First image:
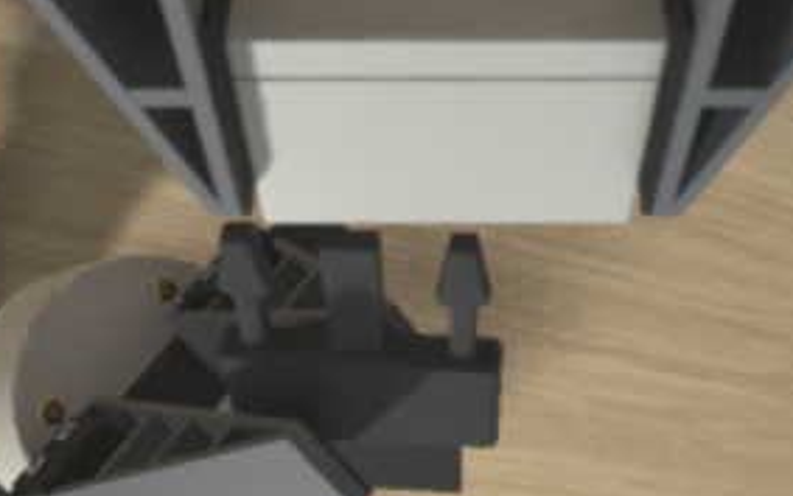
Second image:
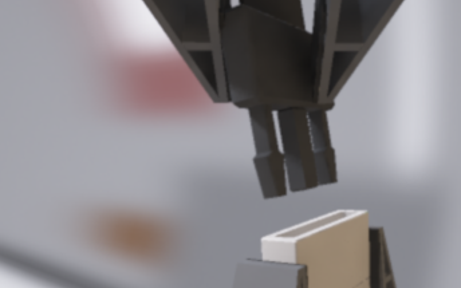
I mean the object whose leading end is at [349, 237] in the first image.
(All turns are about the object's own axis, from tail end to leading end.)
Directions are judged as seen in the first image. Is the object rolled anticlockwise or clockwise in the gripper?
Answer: anticlockwise
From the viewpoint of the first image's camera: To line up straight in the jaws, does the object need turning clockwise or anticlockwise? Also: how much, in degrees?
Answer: 29 deg clockwise
